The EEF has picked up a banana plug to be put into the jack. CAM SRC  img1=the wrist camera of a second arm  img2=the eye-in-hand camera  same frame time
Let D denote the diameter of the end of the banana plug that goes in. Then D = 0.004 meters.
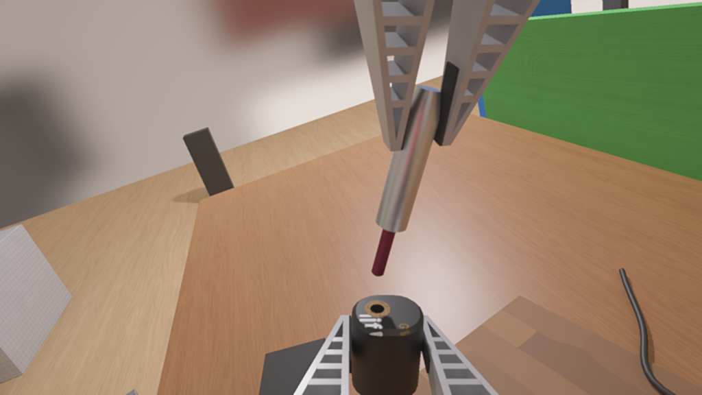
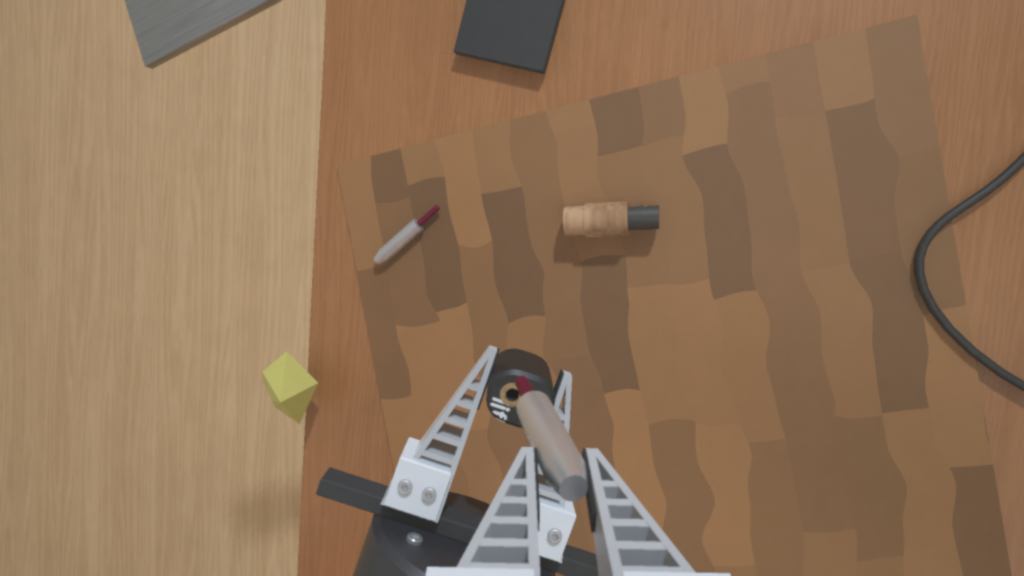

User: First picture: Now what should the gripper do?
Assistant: Tilt the banana plug's back end 11° to the left, pivoting on its tip. Move the banana plug 7 mm nearer to the camera. Then slide it straight in.
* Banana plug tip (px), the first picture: (377, 273)
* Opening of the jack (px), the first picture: (377, 308)
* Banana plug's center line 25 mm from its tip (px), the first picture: (397, 202)
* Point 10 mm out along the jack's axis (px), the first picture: (378, 281)
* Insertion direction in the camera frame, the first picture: [0.00, 0.91, 0.42]
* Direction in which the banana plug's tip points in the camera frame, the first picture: [-0.20, 0.88, 0.43]
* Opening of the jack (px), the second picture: (512, 394)
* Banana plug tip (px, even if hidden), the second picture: (521, 381)
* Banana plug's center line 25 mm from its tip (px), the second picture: (539, 418)
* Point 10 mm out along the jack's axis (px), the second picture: (512, 406)
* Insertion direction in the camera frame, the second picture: [0.01, -0.16, 0.99]
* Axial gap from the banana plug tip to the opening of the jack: 7 mm
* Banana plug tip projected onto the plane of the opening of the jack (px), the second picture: (520, 373)
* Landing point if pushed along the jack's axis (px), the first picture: (376, 293)
